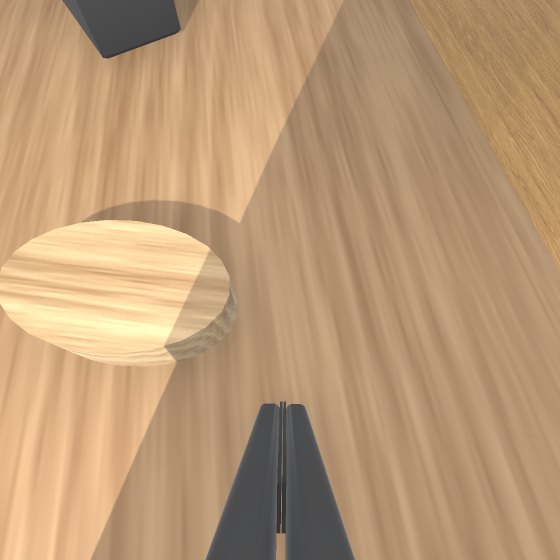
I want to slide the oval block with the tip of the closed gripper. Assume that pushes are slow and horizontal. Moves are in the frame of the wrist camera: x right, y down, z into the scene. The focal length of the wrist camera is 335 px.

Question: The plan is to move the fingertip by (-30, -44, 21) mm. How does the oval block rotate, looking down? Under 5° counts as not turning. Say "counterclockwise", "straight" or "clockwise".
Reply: counterclockwise

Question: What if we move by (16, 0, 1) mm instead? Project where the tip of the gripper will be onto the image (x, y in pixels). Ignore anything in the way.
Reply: (331, 420)
